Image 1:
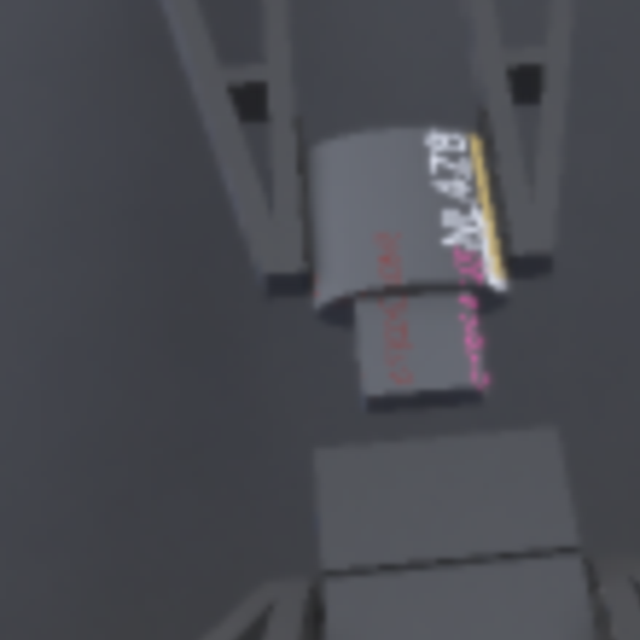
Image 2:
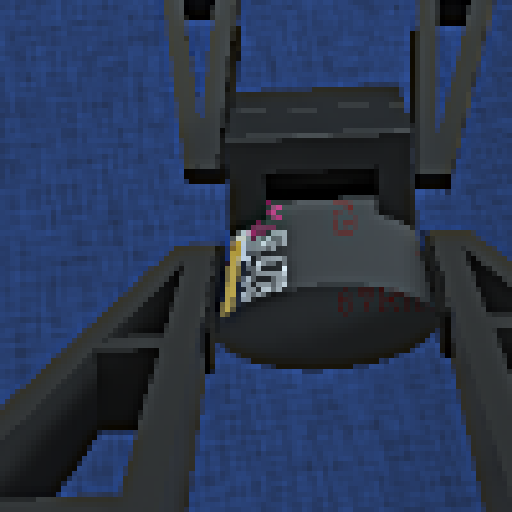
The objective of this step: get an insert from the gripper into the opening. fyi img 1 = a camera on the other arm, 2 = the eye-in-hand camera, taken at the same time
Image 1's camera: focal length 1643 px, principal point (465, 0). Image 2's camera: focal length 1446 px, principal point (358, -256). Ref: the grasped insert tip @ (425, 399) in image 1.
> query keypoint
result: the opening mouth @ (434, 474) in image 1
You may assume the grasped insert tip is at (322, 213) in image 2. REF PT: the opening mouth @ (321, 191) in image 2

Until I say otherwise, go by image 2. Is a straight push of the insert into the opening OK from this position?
Yes. It's lined up and straight, so slide it straight in.
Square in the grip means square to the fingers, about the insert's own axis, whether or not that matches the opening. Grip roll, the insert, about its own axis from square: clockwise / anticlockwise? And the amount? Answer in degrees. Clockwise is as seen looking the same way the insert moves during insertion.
0°
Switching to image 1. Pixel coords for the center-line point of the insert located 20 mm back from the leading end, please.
(404, 235)
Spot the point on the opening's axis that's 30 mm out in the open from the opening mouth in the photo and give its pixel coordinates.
(402, 221)
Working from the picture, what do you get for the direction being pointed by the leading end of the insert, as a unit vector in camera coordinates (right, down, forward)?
[0.12, 0.68, -0.73]
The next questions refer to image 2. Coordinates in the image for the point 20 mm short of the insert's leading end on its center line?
(325, 279)
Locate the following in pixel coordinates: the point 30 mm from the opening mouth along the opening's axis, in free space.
(325, 286)
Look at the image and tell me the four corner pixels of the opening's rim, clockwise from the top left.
(263, 173), (378, 167), (379, 209), (264, 215)
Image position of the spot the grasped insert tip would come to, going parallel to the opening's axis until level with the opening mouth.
(321, 191)
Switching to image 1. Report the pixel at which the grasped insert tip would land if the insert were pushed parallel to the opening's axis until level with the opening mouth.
(434, 474)
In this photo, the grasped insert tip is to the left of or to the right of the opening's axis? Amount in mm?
0 mm
